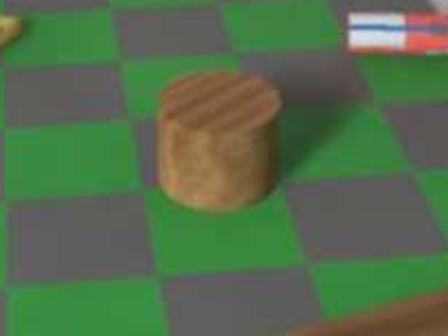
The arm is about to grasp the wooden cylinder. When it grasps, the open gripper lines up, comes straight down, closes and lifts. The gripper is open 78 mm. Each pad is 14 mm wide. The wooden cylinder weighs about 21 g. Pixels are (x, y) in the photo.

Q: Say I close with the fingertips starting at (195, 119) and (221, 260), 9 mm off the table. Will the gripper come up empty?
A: No.
